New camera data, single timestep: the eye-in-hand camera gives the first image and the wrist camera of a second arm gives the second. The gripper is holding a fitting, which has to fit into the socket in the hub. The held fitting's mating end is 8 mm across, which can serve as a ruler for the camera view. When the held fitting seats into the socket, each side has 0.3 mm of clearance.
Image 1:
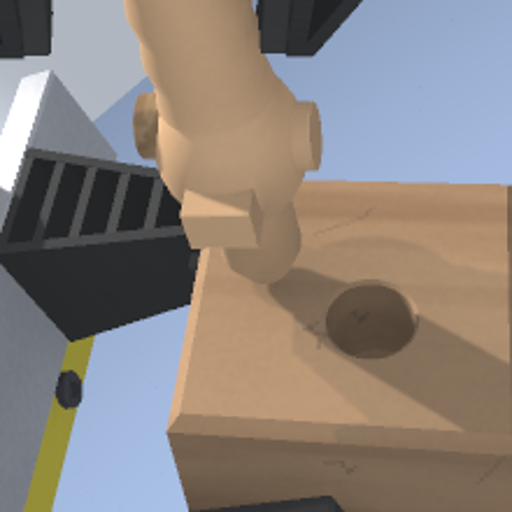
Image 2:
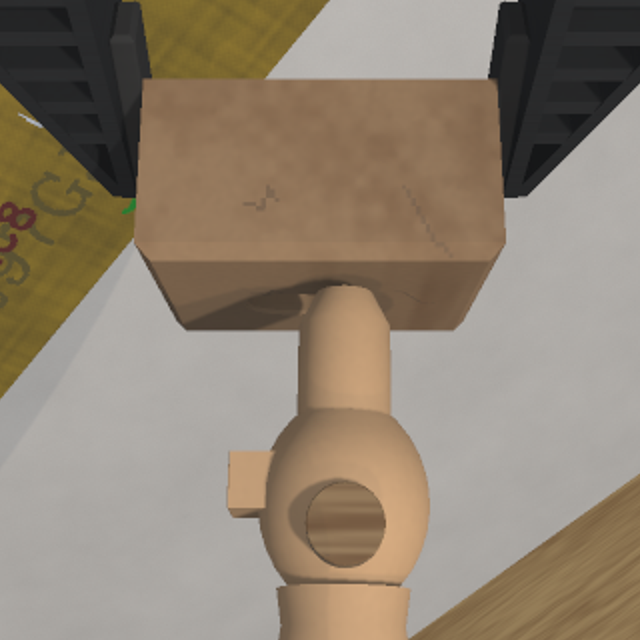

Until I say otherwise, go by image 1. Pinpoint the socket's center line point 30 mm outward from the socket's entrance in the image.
(346, 93)
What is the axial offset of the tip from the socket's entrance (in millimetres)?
1.3
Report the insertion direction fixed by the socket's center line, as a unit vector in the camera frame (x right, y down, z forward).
[0.16, 0.75, 0.64]
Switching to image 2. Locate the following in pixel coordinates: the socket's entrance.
(291, 304)
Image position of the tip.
(344, 293)
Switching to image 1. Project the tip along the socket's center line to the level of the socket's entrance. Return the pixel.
(268, 272)
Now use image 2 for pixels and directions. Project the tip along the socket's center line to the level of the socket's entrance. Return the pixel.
(344, 279)
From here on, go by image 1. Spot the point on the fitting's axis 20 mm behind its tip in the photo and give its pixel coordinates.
(225, 124)
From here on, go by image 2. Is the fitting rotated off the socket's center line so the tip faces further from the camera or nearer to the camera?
Further
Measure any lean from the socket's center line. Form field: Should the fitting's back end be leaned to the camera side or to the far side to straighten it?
The back end should be leaned 4° to the far side.
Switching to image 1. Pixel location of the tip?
(267, 263)
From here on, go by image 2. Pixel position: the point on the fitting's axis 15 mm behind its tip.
(343, 468)
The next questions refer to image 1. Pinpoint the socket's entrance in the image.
(370, 318)
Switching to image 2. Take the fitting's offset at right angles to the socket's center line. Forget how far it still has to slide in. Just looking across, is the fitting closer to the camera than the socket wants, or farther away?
closer
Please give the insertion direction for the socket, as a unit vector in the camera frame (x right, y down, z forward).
[0.00, -0.93, 0.36]
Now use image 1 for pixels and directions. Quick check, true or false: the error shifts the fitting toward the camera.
False
